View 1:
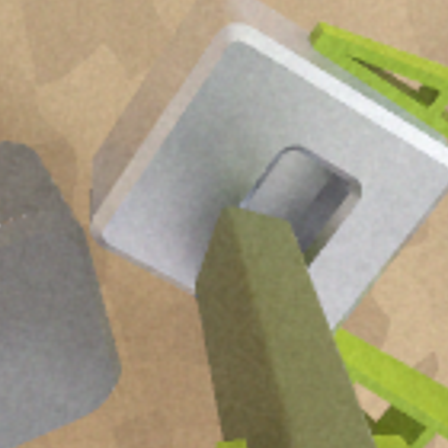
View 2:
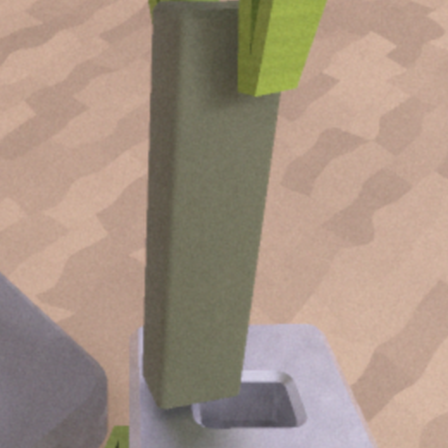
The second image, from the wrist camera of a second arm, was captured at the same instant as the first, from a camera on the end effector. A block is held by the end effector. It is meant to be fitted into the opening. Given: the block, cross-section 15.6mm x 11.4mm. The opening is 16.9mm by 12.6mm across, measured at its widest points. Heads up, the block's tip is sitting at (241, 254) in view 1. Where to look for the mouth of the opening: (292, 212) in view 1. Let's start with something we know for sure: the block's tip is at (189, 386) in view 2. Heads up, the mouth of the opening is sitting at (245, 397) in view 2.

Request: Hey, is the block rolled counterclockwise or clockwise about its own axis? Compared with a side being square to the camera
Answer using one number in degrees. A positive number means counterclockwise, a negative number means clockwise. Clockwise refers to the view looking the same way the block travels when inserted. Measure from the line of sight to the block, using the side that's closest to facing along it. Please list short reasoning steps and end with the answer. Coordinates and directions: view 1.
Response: Across its tip, its midline runs from (212, 246) to (269, 261)
Square to the camera, that would run from (212, 262) to (270, 246)
So it's rolled about 32° clockwise
Final answer: -32
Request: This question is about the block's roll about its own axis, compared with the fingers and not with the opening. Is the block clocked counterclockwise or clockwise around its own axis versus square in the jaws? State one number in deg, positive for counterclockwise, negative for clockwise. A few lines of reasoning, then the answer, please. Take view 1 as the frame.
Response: Across its tip, its midline runs from (212, 246) to (269, 261)
Square in the fingers, that would run from (211, 255) to (271, 252)
So it's rolled about 18° clockwise
Final answer: -18
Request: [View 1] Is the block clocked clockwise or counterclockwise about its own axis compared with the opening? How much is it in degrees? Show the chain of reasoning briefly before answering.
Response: Across its tip, its midline runs from (212, 246) to (269, 261)
Matched to the opening, that would run from (216, 240) to (265, 267)
So it's rolled about 15° counterclockwise
Final answer: counterclockwise, 15°
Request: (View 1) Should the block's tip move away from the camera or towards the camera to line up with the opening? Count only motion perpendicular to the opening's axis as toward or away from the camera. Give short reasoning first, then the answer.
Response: View 1: tip at (241, 254), opening at (292, 212)
View 2: tip at (189, 386), opening at (245, 397)
Let g be the gap along the axis, d the offset away from view 1's camera, and s the offset to the right in view 1
s ≈ -9.4 mm
In view 1 it looks 3.4 mm out along the axis: 0.46 g + 0.89 d + 0.05 s = 3.4
In view 2 it looks 0.6 mm out along the axis: 0.76 g - 0.58 d - 0.29 s = 0.6
Solving: g = 0.4 mm, d = 4.2 mm
Final answer: towards
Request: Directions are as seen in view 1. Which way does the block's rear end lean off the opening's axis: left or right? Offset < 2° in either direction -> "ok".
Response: ok
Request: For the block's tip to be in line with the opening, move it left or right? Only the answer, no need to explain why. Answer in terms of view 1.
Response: right
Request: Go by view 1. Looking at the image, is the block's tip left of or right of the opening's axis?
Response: left
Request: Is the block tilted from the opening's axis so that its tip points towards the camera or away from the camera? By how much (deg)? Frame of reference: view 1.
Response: away, 1°
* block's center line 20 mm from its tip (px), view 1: (259, 318)
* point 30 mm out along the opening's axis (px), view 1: (328, 313)
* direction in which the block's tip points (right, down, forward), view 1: [-0.06, -0.40, 0.91]
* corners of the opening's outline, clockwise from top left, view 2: (195, 376), (284, 375), (300, 421), (202, 422)
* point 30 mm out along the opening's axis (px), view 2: (263, 249)
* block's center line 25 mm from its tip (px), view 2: (199, 267)
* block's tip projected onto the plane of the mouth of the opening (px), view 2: (189, 387)
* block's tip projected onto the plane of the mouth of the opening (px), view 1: (240, 253)
